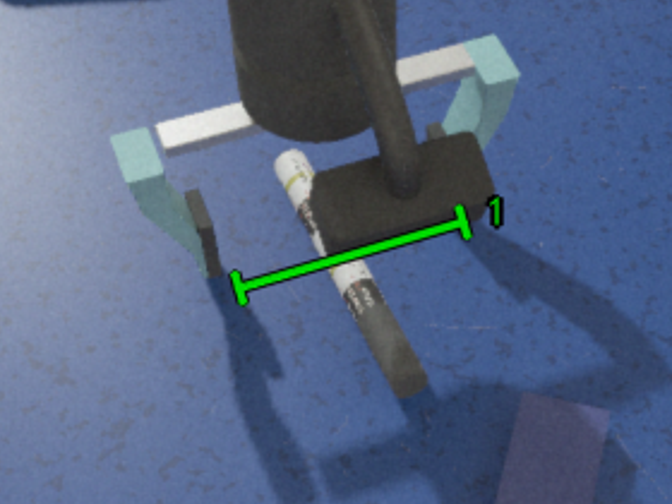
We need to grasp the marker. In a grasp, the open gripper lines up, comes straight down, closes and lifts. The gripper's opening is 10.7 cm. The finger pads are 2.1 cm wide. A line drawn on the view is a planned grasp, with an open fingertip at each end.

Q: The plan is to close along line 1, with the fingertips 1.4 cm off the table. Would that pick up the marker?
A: No.
